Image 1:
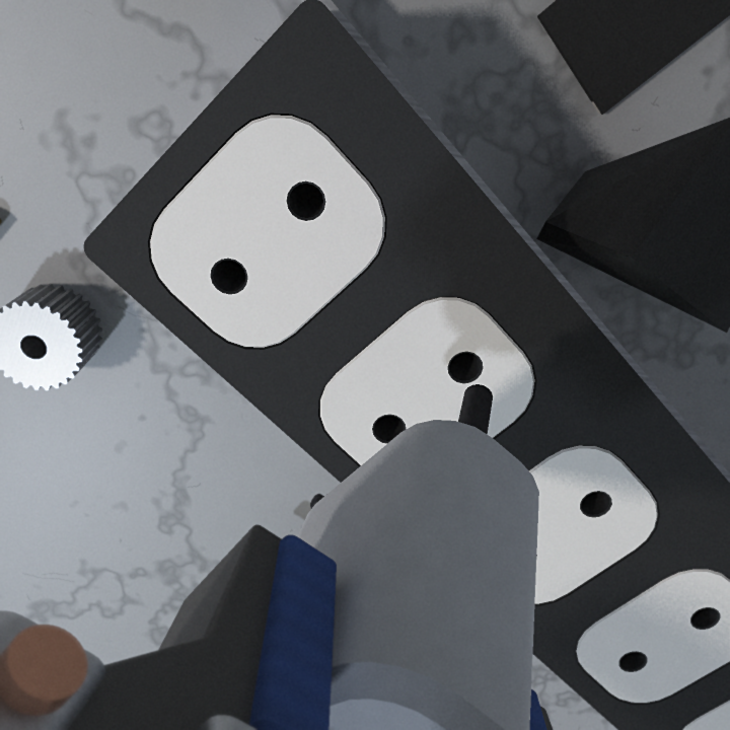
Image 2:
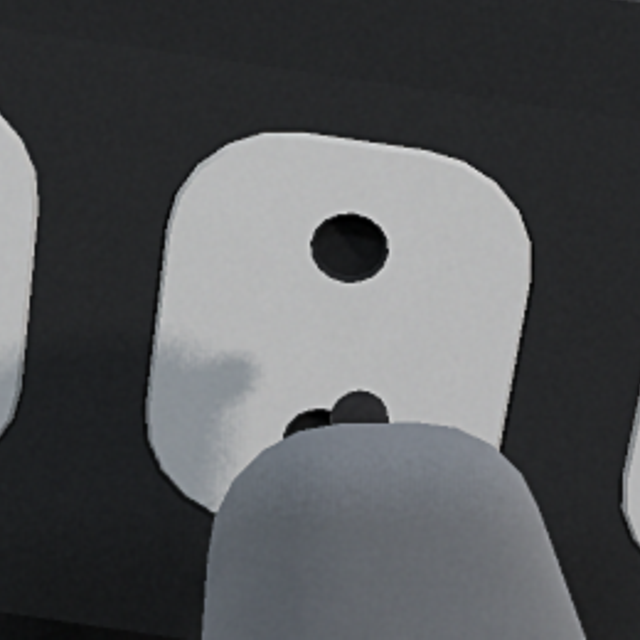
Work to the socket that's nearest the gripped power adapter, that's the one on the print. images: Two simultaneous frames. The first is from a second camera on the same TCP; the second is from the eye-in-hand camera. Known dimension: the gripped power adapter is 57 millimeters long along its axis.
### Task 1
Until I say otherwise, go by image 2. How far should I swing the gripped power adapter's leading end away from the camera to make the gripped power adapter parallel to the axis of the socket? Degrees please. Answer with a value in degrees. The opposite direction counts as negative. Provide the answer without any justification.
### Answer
-15

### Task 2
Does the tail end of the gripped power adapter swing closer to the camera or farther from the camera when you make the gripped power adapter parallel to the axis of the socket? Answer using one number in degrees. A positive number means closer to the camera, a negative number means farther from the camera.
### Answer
-15

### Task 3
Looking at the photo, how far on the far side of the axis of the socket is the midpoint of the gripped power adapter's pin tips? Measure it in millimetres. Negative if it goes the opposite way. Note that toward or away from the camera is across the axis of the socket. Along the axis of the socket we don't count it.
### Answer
3.1

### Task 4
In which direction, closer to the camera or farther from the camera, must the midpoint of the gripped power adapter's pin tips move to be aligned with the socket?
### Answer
Closer

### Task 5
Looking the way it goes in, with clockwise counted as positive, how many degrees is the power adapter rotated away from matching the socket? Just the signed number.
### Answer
-7

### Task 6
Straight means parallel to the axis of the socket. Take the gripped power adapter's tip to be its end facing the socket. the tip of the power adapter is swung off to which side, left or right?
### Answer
left

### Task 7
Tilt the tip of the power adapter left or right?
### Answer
Right
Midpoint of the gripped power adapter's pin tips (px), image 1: [437, 428]
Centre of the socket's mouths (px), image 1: [426, 399]
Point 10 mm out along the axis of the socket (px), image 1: [431, 424]
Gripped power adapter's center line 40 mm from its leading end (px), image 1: [382, 637]
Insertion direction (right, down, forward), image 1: [0.00, -0.41, 0.91]
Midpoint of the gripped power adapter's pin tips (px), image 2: [358, 545]
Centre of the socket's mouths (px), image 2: [334, 346]
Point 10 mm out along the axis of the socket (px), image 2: [326, 422]
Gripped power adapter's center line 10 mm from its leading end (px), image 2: [366, 615]
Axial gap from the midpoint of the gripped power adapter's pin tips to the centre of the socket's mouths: 19.4 mm
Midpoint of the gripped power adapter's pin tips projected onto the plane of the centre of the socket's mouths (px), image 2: [370, 382]
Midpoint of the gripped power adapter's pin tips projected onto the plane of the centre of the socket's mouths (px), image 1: [426, 377]

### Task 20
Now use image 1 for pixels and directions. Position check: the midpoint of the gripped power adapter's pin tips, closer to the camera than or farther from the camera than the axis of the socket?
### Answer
Closer

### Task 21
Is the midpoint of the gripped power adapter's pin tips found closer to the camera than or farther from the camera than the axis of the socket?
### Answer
Closer
